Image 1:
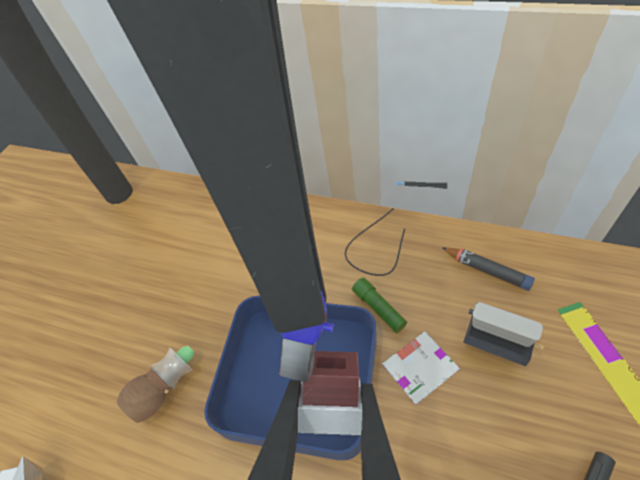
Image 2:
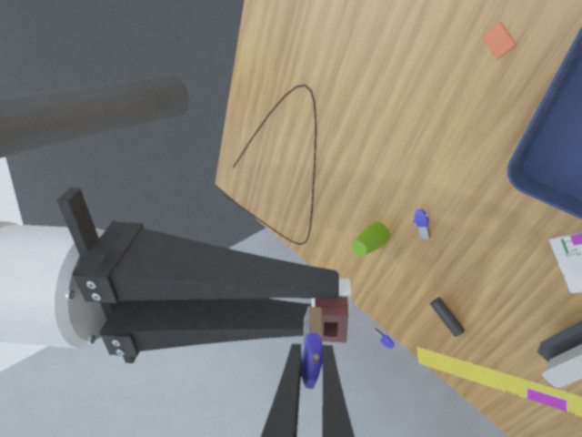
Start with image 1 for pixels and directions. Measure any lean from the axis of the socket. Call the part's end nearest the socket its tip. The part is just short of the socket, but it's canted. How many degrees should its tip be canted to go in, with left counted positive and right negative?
-5°
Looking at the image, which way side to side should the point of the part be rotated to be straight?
Right
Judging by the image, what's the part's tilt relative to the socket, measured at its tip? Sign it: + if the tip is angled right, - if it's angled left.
-5°
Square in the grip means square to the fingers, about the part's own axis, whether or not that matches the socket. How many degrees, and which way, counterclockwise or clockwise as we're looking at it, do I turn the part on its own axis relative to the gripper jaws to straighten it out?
12 degrees counterclockwise
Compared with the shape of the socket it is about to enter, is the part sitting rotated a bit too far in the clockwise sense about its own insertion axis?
Yes
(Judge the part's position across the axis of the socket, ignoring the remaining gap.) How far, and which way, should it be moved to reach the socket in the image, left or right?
12.7 mm right
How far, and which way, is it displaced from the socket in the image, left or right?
12.7 mm left
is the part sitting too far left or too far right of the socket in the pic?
too far left
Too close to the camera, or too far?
Too close.
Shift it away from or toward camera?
Away
